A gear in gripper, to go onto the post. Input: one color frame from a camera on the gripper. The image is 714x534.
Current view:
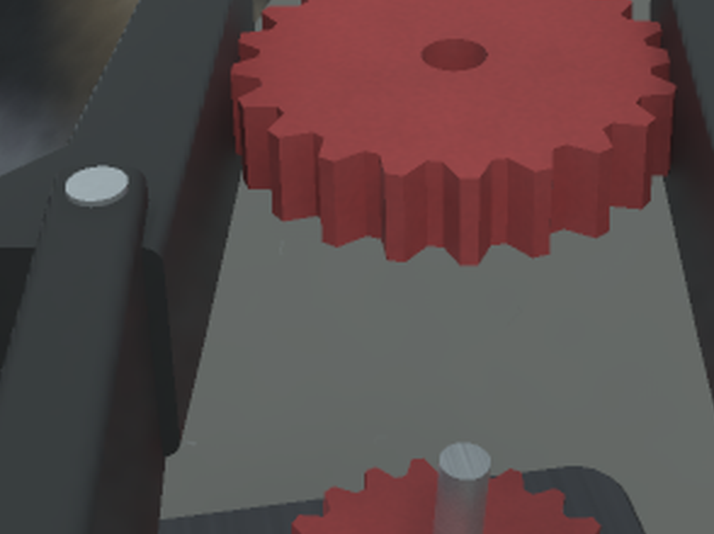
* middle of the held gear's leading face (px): (454, 133)
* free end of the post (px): (465, 460)
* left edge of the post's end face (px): (439, 458)
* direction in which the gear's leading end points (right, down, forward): [0.00, 0.91, 0.42]
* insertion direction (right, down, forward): [-0.07, 0.90, 0.42]
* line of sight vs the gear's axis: 58.2°
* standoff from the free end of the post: 43.8 mm
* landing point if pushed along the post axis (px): (426, 470)
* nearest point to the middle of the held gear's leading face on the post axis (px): (497, 126)
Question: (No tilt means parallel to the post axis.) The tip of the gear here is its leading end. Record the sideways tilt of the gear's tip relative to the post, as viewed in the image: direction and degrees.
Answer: Right, 4.0°
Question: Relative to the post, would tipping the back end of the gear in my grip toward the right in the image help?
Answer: Yes
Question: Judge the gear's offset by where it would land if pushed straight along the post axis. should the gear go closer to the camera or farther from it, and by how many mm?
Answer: farther from the camera, 2.1 mm
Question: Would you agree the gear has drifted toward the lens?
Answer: Yes
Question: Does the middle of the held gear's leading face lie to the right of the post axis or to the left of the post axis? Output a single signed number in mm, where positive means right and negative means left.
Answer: -4.2
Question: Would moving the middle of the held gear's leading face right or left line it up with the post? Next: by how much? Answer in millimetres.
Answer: right, 4.2 mm
